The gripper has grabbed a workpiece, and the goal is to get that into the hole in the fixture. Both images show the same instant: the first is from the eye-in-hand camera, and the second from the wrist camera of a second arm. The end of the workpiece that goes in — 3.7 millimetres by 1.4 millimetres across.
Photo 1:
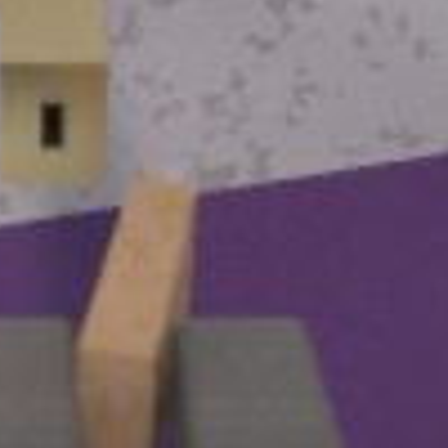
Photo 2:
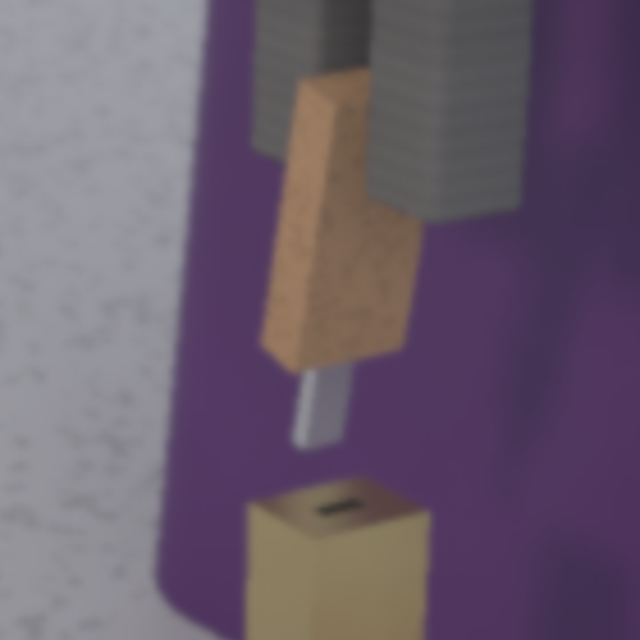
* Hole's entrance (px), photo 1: (52, 125)
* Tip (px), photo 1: (176, 186)
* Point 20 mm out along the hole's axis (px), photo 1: (62, 261)
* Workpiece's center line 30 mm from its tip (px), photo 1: (119, 402)
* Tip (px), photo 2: (317, 441)
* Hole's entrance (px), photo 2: (339, 507)
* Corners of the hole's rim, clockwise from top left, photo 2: (312, 508), (354, 498), (366, 505), (325, 515)
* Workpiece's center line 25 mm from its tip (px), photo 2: (361, 168)
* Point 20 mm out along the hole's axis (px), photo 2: (349, 260)
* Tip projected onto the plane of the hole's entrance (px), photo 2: (317, 454)
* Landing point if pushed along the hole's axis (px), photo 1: (174, 179)
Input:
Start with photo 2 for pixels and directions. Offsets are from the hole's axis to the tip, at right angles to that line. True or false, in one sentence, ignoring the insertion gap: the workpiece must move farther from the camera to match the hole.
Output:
False, it must not move farther from the camera.
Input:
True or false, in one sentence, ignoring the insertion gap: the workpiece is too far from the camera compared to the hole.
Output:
True, it is too far from the camera.
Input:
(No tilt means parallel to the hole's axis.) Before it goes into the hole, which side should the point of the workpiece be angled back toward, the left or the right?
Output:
It should be angled back toward the right.
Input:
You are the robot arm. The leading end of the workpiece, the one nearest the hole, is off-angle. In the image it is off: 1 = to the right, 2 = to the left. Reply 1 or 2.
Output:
2
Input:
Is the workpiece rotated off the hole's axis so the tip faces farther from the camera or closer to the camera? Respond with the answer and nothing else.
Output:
Farther
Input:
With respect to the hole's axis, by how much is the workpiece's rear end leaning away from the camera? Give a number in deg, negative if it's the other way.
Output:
-12
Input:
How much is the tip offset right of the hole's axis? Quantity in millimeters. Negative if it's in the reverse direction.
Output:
-2
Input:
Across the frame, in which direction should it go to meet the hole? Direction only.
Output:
right
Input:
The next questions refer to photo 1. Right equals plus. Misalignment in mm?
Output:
9 mm
